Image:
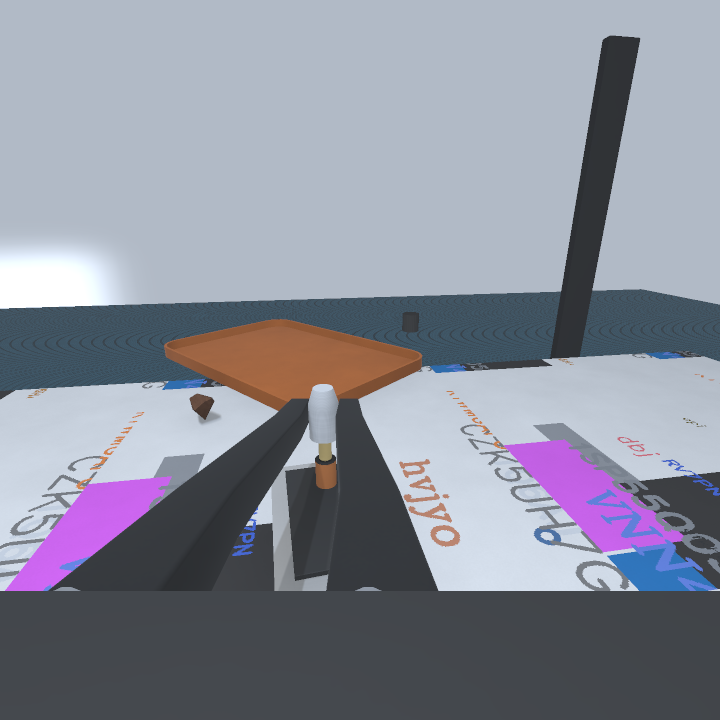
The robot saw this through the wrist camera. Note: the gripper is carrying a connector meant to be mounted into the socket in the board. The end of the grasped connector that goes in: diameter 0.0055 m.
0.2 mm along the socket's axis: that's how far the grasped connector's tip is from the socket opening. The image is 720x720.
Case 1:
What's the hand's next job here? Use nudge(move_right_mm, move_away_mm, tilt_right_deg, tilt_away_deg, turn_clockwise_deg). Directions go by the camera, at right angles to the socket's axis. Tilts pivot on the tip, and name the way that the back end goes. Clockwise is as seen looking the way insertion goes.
nudge(0.0, 0.0, 0, 0, 0)
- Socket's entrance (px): [325, 458]
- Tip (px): [325, 458]
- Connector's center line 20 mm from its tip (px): [323, 416]
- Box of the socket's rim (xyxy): [318, 455, 332, 462]
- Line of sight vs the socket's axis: 57.0°
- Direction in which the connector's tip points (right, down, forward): [0.00, 0.94, 0.33]
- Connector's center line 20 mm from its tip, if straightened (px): [323, 416]
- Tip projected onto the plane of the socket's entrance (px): [325, 459]
